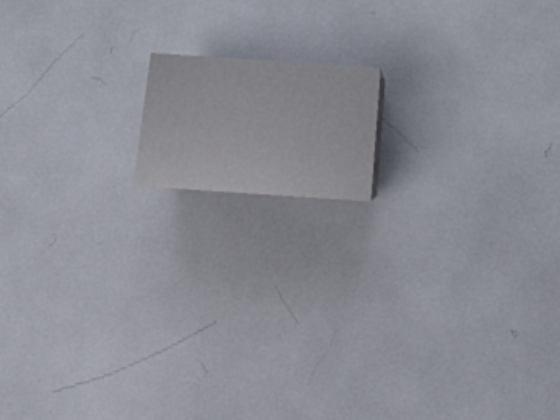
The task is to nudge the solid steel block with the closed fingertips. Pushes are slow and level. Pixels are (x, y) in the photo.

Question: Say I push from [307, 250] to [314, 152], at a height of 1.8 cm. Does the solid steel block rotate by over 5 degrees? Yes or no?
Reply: Yes
